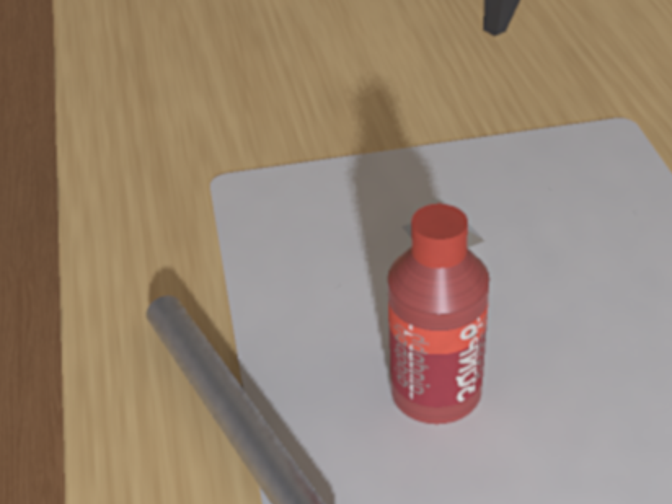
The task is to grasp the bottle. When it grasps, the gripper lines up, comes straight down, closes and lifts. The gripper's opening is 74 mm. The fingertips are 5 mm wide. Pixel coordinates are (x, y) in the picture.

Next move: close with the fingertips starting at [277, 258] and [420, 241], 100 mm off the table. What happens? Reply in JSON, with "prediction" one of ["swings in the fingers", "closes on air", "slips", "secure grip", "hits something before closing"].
{"prediction": "hits something before closing"}
